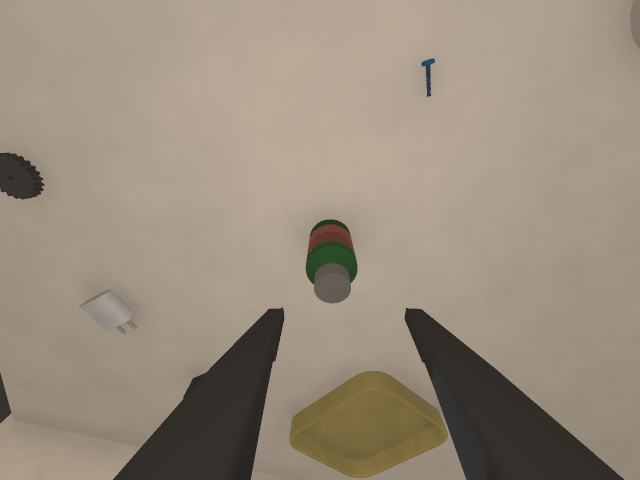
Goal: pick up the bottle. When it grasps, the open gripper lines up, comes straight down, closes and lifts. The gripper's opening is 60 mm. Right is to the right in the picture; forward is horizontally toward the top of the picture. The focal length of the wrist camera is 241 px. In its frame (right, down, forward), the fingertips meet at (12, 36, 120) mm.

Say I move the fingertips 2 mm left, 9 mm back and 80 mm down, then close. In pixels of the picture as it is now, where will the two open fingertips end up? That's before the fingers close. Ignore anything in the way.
(297, 253) and (371, 253)

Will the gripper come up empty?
Yes

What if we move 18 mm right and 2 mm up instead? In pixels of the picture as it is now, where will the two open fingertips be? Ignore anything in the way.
(319, 314) and (442, 315)

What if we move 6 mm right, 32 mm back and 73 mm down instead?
(306, 281) and (379, 281)
